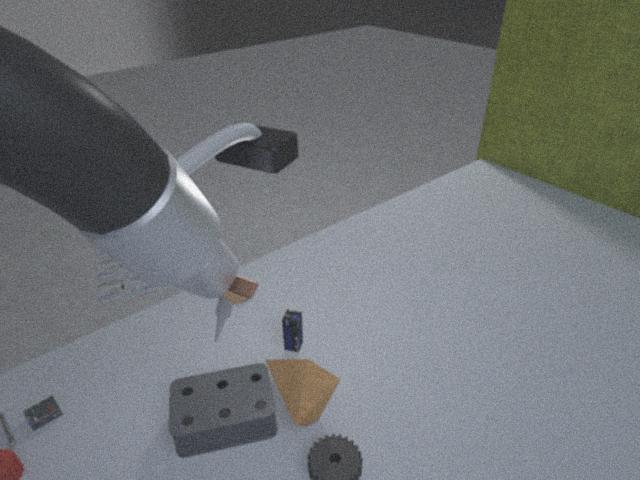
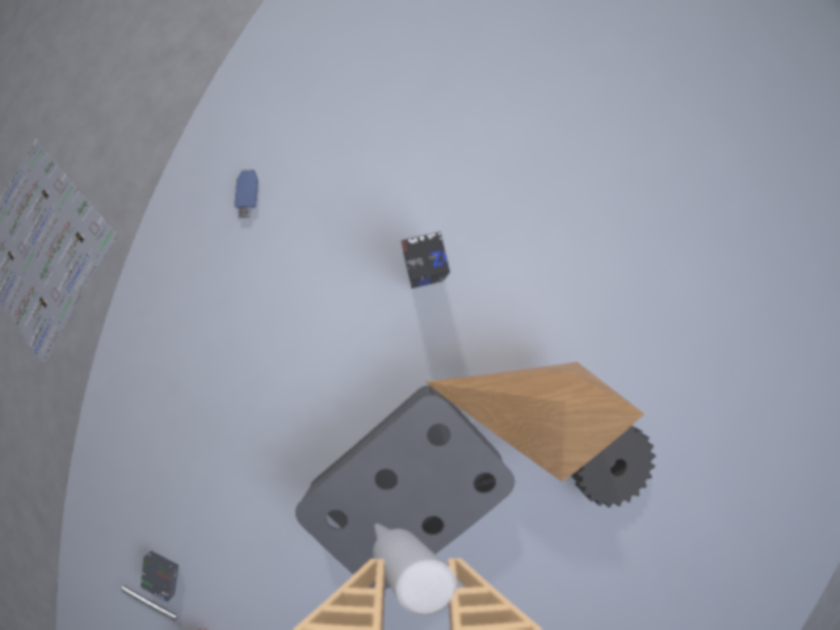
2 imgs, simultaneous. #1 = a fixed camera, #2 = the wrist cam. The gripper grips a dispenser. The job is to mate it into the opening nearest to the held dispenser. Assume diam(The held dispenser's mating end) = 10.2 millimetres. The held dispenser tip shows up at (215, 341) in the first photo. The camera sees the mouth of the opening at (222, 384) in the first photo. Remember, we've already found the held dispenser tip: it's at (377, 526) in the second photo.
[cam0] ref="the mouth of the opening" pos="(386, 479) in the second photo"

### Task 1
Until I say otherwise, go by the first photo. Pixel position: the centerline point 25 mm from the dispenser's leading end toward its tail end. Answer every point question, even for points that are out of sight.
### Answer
(220, 323)
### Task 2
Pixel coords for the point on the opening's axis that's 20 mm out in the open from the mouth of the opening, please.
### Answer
(219, 371)
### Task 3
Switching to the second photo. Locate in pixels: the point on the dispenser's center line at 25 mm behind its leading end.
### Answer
(389, 541)
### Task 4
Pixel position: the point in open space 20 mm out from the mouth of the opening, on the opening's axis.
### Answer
(383, 493)
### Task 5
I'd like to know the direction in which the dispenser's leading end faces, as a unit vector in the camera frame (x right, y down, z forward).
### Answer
[-0.25, 0.23, 0.94]
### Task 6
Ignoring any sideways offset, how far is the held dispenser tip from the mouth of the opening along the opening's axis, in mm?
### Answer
62 mm
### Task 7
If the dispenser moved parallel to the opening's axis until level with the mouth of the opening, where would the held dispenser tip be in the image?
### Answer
(386, 474)
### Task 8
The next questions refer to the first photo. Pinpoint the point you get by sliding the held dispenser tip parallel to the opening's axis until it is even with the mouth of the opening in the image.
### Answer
(224, 382)
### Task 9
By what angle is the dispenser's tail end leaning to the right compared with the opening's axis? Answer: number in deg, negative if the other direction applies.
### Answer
19
